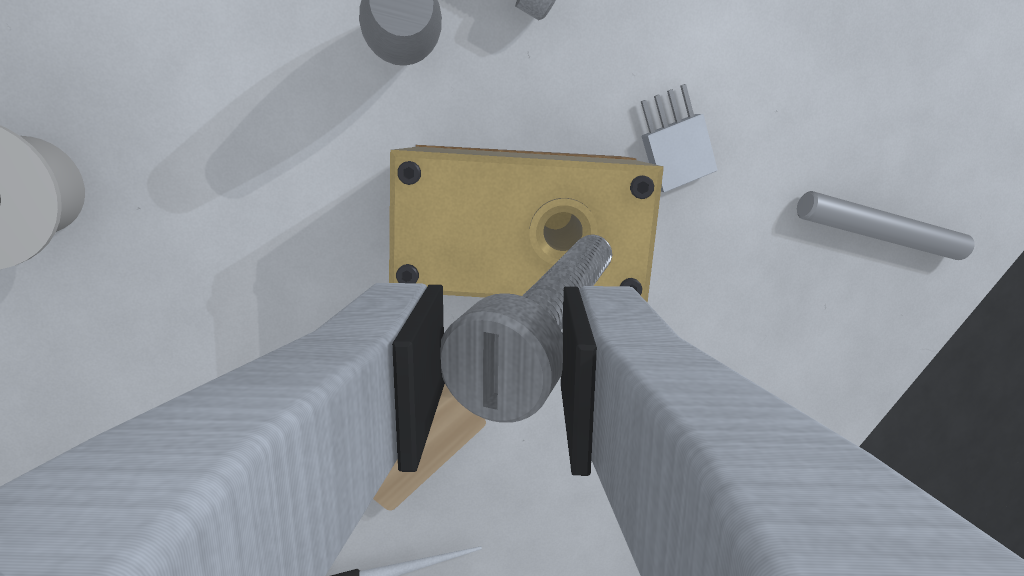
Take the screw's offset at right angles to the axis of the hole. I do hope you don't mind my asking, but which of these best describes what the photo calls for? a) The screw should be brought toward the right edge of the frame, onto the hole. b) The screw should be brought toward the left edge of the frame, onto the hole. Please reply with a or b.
b
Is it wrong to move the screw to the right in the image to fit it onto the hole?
Yes
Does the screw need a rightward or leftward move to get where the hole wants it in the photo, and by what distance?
Leftward, 7.0 mm
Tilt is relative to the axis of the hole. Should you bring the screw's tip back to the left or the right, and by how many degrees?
The left, 20°
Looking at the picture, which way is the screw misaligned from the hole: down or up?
Down
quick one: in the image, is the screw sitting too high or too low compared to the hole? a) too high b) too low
b
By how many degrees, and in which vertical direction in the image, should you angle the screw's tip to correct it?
6° down
